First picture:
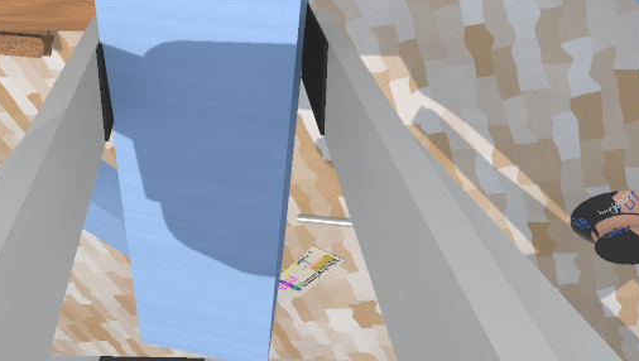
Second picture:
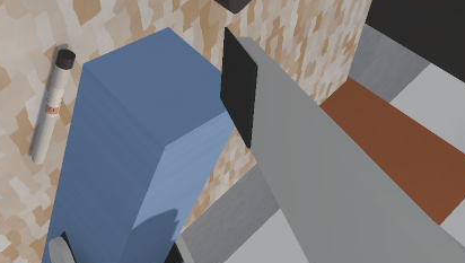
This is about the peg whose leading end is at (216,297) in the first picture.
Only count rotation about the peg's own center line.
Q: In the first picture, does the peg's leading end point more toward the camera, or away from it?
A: away

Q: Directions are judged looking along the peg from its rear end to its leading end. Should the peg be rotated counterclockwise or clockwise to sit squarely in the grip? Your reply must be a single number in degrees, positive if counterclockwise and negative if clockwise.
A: +13.0

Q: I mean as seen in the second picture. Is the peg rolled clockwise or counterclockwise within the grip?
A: counterclockwise

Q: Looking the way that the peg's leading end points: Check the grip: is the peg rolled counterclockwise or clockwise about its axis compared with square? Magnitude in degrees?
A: 13.0 degrees clockwise

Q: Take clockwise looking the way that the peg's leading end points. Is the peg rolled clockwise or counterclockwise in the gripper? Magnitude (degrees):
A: 13.0 degrees clockwise

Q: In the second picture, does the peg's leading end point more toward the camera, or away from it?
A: toward
